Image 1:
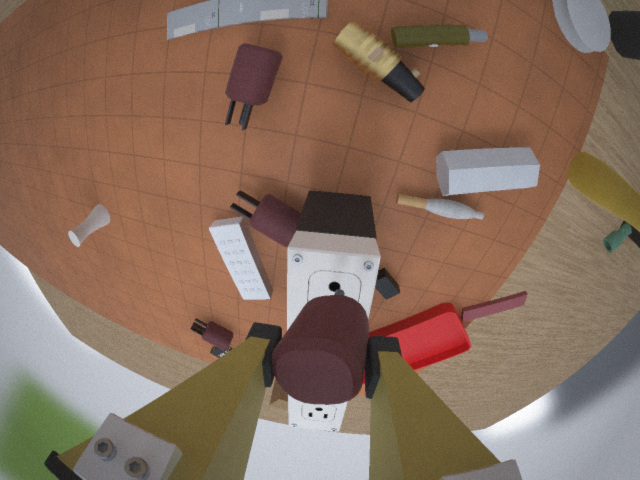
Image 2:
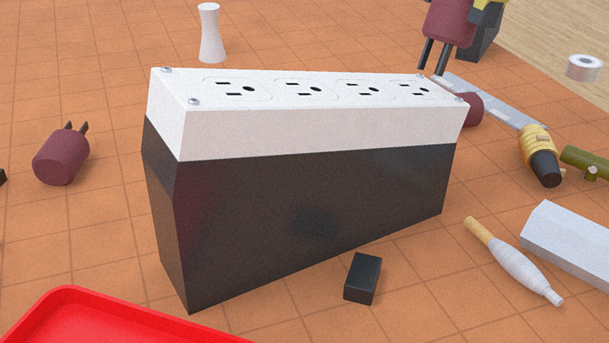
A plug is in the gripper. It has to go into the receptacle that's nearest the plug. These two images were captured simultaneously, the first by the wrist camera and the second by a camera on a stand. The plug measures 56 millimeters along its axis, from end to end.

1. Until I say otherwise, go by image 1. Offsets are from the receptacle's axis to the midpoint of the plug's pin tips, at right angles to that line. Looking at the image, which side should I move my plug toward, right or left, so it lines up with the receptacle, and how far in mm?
Left, 4.5 mm
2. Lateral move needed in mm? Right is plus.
-4.5 mm
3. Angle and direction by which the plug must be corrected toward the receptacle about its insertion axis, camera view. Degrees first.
16° clockwise
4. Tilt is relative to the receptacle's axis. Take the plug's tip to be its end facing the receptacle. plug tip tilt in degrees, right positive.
8
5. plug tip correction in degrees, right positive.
-8
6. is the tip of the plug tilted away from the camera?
yes
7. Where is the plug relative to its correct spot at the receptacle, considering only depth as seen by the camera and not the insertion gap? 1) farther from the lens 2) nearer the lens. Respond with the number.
2
